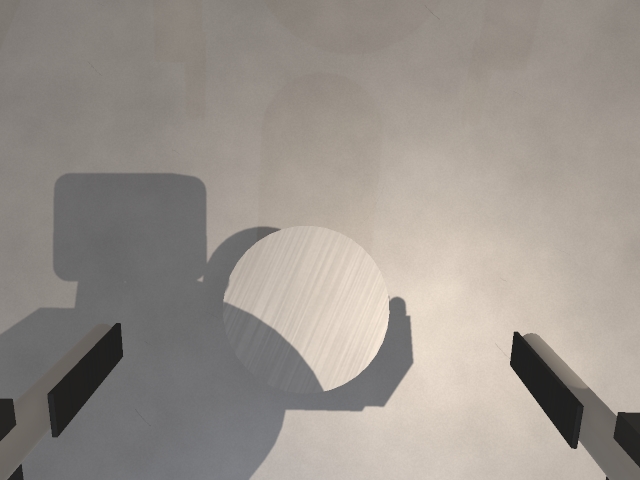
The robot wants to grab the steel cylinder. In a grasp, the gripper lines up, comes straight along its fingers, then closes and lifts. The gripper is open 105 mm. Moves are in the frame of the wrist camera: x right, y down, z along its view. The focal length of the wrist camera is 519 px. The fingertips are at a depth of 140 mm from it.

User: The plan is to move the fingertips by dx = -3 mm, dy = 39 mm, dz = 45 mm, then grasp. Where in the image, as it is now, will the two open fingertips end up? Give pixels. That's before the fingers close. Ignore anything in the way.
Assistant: (162, 425) and (457, 431)

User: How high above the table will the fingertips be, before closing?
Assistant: 47 mm

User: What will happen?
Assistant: The fingers miss it, and close on air.
